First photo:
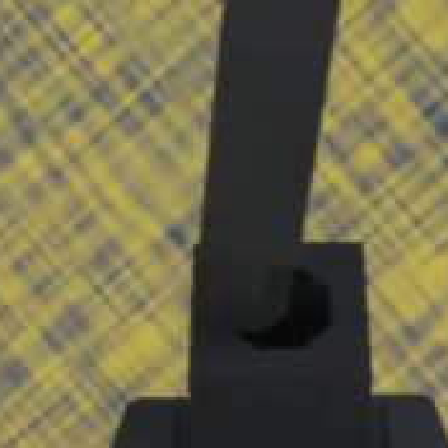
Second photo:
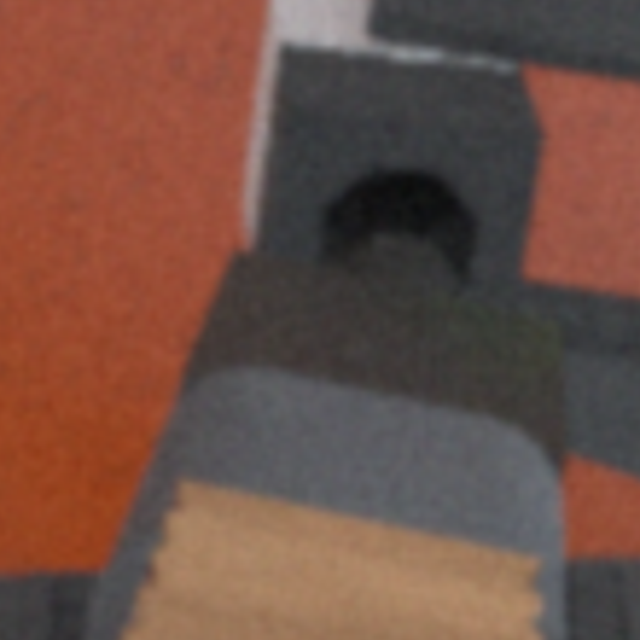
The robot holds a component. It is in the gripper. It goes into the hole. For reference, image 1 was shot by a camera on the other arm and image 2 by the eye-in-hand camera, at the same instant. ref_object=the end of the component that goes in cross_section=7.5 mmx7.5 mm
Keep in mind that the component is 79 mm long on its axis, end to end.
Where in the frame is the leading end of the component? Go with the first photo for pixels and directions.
(241, 300)
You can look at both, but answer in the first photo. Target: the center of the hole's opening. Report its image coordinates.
(279, 306)
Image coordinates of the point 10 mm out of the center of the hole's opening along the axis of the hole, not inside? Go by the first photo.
(278, 221)
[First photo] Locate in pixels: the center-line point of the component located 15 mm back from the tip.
(261, 152)
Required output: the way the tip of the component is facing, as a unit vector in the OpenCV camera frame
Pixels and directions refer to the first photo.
[-0.13, 0.77, 0.63]
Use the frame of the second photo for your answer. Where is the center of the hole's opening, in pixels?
(398, 243)
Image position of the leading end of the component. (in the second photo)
(391, 299)
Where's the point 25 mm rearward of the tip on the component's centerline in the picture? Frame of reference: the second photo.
(370, 417)
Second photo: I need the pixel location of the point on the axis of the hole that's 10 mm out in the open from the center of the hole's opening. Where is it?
(411, 308)
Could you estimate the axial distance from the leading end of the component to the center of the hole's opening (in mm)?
1
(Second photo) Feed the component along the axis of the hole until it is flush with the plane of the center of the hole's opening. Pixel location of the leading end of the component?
(390, 294)
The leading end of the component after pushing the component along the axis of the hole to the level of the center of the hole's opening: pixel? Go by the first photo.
(242, 306)
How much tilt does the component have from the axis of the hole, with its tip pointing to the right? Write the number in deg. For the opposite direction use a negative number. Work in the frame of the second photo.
4
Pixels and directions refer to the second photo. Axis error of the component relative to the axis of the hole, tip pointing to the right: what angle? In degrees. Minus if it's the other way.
4
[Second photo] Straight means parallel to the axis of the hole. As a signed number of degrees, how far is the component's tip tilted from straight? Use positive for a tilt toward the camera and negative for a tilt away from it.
-9°
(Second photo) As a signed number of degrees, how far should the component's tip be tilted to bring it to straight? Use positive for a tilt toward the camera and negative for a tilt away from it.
+9°
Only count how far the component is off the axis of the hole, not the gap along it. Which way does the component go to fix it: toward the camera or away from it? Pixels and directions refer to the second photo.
Toward the camera, 3 mm.
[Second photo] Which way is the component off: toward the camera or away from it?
Away from the camera, 3 mm.
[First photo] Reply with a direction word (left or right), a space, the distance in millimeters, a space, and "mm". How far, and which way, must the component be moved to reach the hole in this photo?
right 3 mm
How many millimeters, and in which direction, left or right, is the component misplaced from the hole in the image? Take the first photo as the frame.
3 mm, left
